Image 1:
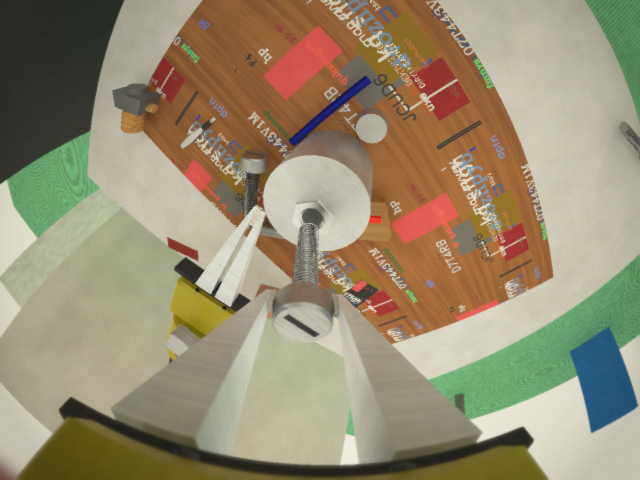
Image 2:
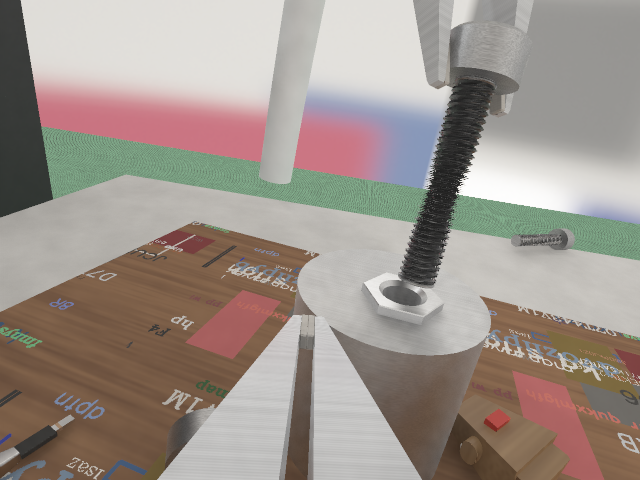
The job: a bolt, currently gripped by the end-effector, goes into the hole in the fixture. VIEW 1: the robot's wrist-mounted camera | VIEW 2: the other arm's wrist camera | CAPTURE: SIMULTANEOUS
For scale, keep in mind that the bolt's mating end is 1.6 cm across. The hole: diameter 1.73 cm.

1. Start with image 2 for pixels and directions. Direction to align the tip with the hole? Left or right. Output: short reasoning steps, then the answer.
Tip at (415, 281), hole at (402, 292)
Gap along the axis ≈ 8.5 mm
Pushed straight in, it lands at (411, 299)
Its miss has a component of 9.5 px right
Scale that way ≈ 2.39 px/mm
Offset = 9.5 / 2.39 = 4.0 mm
Final answer: left
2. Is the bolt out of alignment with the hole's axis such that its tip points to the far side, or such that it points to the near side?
near side
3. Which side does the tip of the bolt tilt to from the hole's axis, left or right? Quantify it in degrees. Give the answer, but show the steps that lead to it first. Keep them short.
Tip at (415, 281)
50 mm back along its center line: (451, 162)
If it were straight, that would be at (447, 162)
The difference has a component of 4.6 px right
At about 2.75 px/mm, that's 4.6 / 2.75 = 1.7 mm
Its tail end leans asin(1.7 / 50) = 2° that way, so its tip points left
Final answer: 2° left
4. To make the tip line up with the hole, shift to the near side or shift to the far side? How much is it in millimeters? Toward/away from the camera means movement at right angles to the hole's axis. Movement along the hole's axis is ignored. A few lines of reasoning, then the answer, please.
Image 2: tip at (415, 281), hole at (402, 292)
Image 1: tip at (308, 231), hole at (311, 219)
Let g be the gap along the axis, d the offset away from image 2's camera, and s the offset to the right in image 2
s ≈ 4.0 mm
In image 2 it looks 5.5 mm out along the axis: 0.88 g + 0.48 d - 0.01 s = 5.5
In image 1 it looks 9.3 mm out along the axis: 0.57 g - 0.71 d + 0.41 s = 9.3
Solving: g = 8.5 mm, d = -4.0 mm
Final answer: 4.0 mm to the far side
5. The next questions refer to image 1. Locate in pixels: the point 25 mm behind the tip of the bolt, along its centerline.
(307, 248)
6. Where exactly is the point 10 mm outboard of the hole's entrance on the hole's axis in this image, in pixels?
(308, 226)
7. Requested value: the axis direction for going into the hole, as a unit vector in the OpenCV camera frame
[0.19, -0.59, 0.78]
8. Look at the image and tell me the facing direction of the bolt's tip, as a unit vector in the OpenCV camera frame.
[0.00, -0.51, 0.86]
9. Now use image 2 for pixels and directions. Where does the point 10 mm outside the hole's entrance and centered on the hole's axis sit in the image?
(408, 272)
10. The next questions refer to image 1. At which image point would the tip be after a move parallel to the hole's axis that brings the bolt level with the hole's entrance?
(311, 225)
